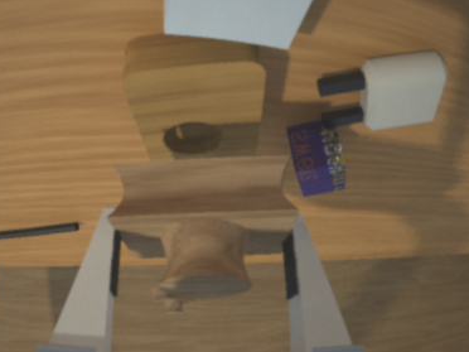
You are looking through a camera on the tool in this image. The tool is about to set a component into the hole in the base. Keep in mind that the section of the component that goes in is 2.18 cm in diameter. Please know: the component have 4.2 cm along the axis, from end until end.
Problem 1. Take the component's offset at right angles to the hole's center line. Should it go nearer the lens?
No
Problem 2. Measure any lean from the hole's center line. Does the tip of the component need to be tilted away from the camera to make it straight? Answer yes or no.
no
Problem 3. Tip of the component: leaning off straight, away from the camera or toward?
Away
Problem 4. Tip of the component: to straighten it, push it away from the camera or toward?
Toward
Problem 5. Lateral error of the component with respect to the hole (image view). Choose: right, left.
Right
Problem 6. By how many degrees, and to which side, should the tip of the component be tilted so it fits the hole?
2.0° to the left
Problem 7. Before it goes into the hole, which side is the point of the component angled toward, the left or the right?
It's angled toward the right.
